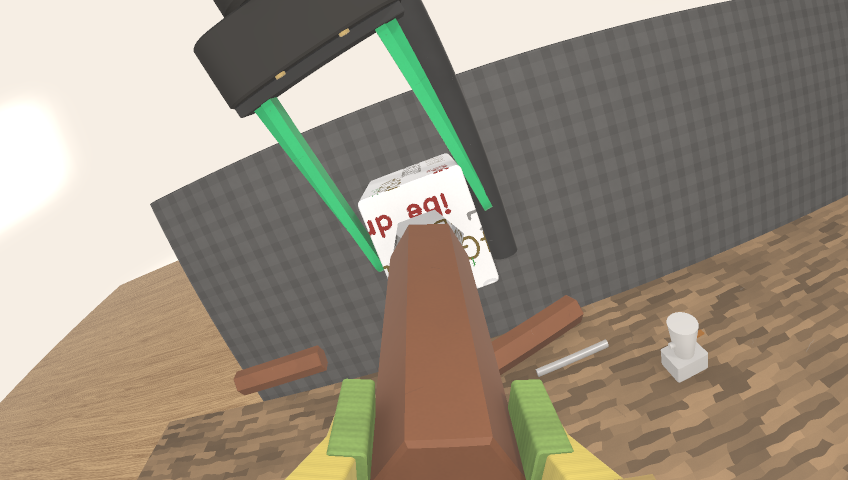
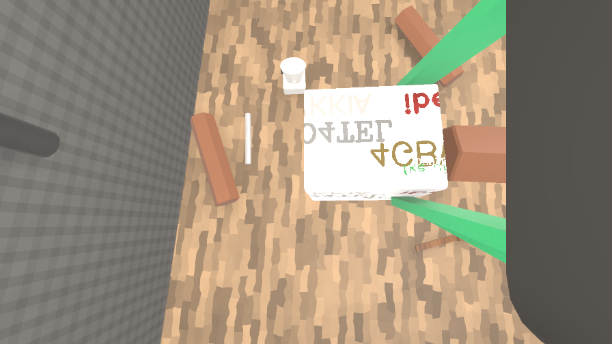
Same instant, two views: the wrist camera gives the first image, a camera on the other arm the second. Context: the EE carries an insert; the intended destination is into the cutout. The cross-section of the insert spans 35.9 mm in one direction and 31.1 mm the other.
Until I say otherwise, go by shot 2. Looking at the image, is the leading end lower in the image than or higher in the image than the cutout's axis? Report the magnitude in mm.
Lower, 0.1 mm
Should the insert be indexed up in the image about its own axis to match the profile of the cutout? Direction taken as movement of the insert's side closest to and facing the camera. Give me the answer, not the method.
No
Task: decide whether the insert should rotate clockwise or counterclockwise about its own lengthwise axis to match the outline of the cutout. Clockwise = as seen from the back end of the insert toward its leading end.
Counterclockwise
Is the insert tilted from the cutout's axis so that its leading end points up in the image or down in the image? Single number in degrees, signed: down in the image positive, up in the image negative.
-4
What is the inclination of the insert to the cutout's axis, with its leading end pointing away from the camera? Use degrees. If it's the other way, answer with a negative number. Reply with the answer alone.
-4
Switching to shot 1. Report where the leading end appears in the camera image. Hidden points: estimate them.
(429, 254)
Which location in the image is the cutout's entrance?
(427, 246)
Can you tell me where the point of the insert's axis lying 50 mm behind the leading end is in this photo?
(433, 307)
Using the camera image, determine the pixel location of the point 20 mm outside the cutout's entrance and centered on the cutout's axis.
(429, 259)
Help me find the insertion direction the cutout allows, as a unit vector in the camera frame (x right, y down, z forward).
[-0.03, -0.27, 0.96]
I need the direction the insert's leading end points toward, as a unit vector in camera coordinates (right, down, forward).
[-0.02, -0.36, 0.93]
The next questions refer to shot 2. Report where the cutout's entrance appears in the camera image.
(420, 154)
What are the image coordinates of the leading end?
(442, 154)
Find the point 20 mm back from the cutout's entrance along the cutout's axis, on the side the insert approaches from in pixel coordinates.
(455, 153)
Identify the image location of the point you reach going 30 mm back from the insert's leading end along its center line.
(494, 156)
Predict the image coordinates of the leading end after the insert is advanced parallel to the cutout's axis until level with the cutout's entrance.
(420, 154)
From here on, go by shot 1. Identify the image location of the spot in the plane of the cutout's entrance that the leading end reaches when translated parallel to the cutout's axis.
(427, 247)
